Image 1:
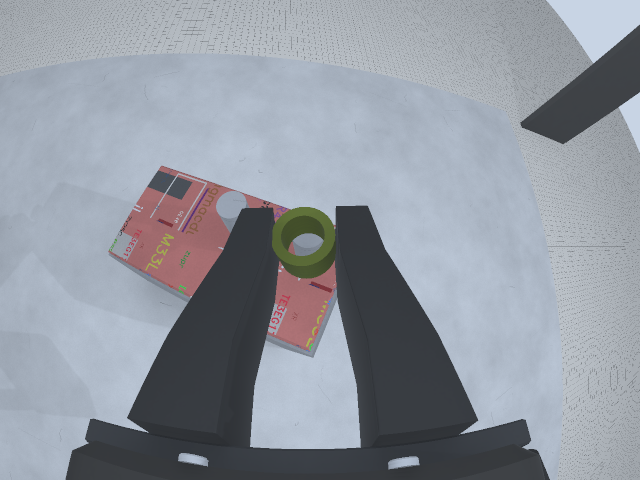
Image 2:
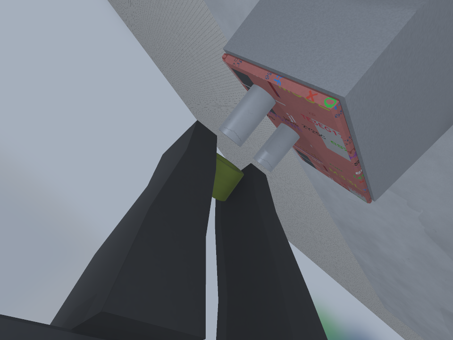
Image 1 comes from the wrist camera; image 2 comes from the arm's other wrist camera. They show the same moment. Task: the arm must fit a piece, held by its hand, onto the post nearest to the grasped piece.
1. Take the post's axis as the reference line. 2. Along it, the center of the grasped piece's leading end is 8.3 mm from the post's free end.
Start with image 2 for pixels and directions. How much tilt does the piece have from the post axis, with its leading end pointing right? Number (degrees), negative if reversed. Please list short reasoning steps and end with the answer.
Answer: Leading end at [224, 160]
10 mm back along its center line: [210, 180]
If it were straight, that would be at [209, 179]
The difference has a component of 1.6 px right
At about 2.46 px/mm, that's 1.6 / 2.46 = 0.7 mm
Its tail end leans asin(0.7 / 10) = 4° that way, so its leading end points left
=> -4

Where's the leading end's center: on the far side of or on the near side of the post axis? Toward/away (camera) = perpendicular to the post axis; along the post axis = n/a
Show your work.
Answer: Image 2: leading end at [224, 160], post at [229, 138]
Image 1: leading end at [307, 251], post at [308, 232]
Let g be the gap along the axis, d the offset away from image 2's camera, and s the offset to the right in image 2
s ≈ 4.4 mm
In image 2 it looks 8.1 mm out along the axis: 1.0 g + 0.01 d = 8.1
In image 1 it looks -6.3 mm out along the axis: 0.42 g + 0.85 d - 0.32 s = -6.3
Solving: g = 8.2 mm, d = -9.8 mm
=> near side
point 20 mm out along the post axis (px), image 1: [305, 205]
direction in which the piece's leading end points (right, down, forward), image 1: [0.08, 0.39, 0.92]
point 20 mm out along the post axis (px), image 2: [201, 173]
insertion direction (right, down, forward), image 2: [0.63, -0.77, -0.09]
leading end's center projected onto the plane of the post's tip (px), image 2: [237, 144]
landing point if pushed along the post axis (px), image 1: [308, 259]

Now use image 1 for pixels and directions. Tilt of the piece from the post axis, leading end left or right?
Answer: right

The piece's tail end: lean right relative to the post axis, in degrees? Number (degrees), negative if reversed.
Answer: -4

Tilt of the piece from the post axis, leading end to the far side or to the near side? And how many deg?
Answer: 0 deg
